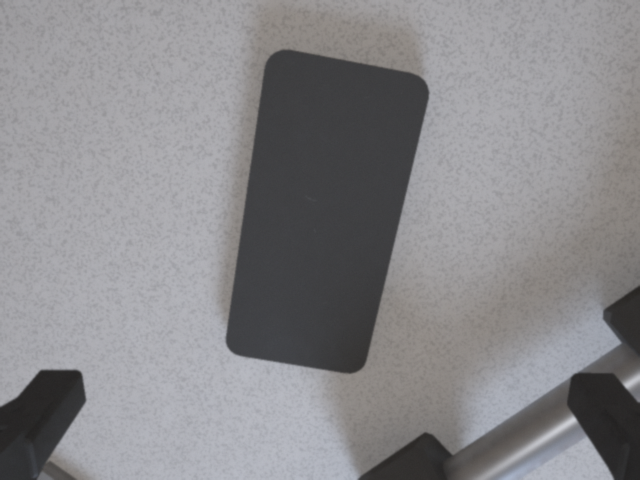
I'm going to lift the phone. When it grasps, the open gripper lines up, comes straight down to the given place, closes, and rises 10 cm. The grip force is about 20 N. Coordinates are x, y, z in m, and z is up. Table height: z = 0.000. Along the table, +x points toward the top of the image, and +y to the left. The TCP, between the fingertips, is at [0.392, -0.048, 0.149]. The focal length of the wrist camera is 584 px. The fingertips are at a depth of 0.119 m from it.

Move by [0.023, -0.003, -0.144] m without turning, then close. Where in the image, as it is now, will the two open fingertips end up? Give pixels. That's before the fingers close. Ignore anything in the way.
[217, 148] and [449, 148]

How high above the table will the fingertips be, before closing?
0.005 m

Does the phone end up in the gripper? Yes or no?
Yes
